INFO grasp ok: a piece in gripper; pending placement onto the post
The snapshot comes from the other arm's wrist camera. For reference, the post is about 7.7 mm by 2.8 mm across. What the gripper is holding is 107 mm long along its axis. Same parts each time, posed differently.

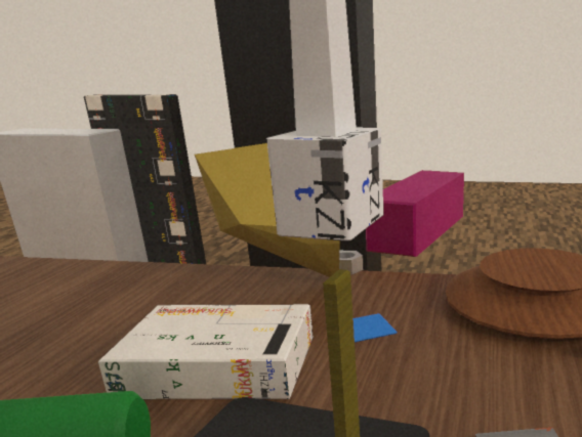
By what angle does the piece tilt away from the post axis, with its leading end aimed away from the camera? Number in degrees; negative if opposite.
0
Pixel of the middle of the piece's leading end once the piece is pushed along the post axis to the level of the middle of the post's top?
[336, 274]

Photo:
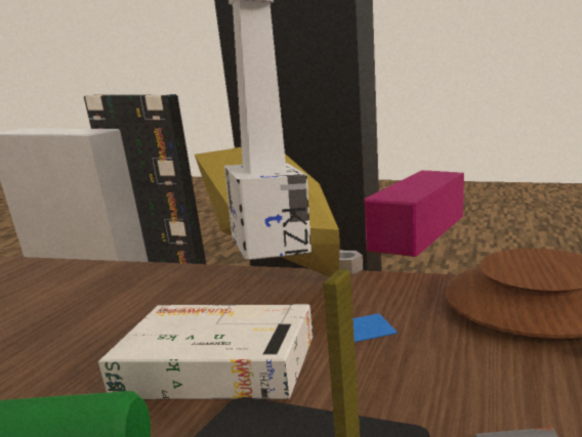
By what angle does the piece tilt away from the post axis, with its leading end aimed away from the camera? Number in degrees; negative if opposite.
-1
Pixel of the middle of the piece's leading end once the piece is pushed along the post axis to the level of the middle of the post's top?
[270, 247]

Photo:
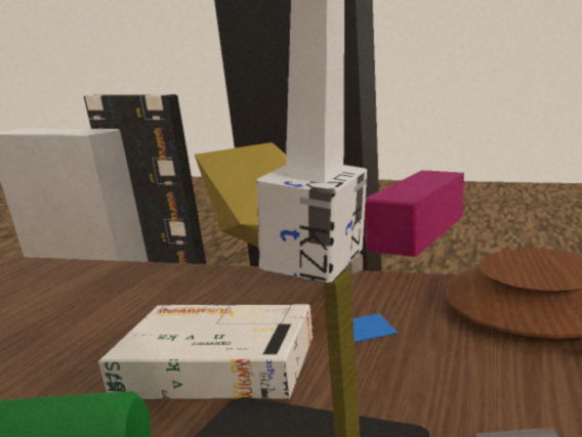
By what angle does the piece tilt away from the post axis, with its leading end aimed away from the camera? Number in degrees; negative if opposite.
+5
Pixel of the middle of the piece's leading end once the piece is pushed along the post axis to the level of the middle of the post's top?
[315, 273]

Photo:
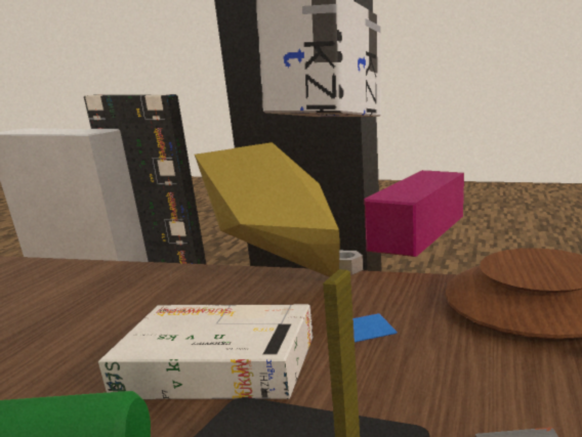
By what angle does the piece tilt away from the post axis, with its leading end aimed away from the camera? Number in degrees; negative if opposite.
-7
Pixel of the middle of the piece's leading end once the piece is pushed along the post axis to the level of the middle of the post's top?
[336, 274]

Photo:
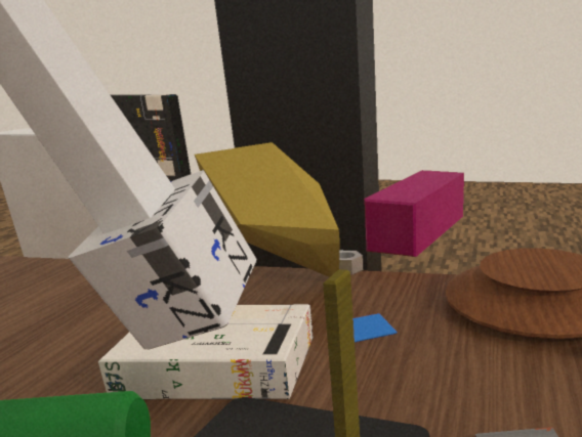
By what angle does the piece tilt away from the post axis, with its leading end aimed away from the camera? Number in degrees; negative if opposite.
+6
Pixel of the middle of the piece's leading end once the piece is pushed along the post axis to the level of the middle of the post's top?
[208, 325]

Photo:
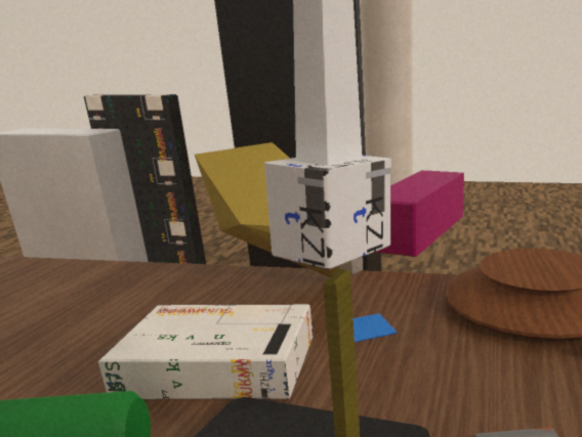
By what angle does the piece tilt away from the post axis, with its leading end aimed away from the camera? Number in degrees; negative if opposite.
-1
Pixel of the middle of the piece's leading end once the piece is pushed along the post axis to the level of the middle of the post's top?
[335, 277]

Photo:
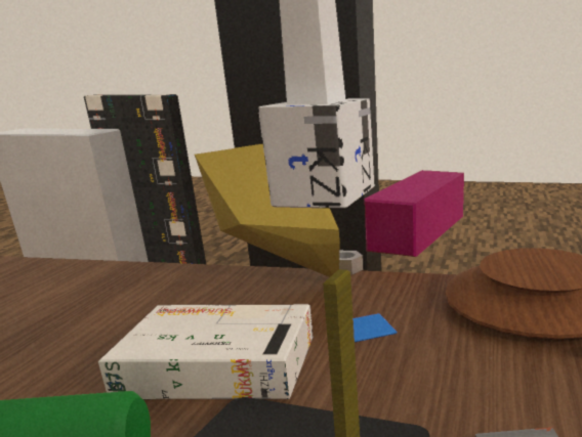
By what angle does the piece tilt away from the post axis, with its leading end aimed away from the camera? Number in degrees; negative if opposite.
0
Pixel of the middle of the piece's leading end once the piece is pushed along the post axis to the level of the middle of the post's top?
[331, 271]

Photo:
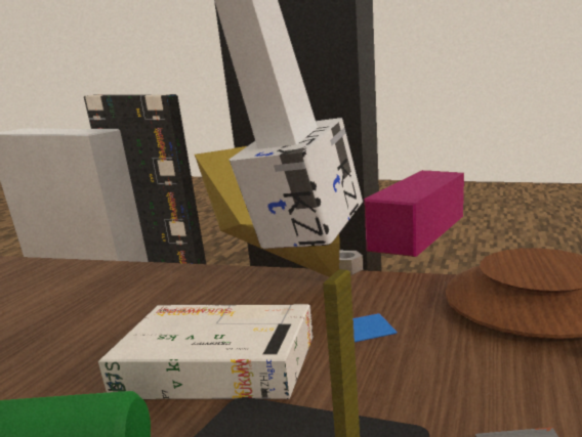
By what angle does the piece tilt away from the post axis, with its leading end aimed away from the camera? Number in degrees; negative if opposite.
+7
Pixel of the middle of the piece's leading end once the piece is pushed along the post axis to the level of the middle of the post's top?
[318, 272]
